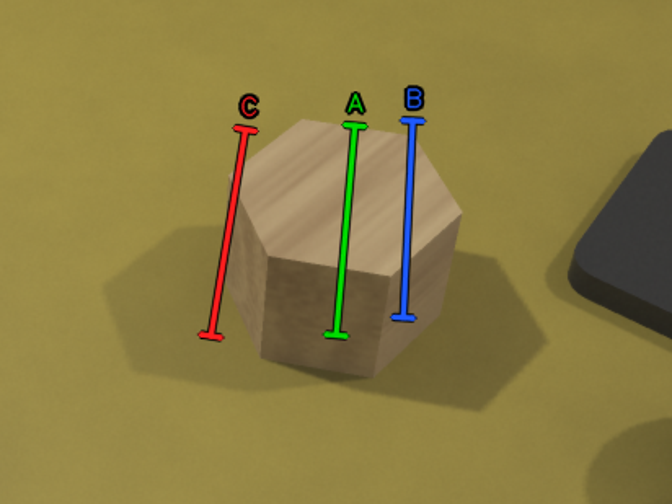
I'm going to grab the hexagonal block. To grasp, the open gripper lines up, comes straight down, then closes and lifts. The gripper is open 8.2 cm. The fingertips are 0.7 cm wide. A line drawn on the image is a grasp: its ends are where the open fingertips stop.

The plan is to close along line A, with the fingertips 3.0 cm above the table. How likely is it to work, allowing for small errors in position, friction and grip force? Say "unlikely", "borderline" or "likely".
likely
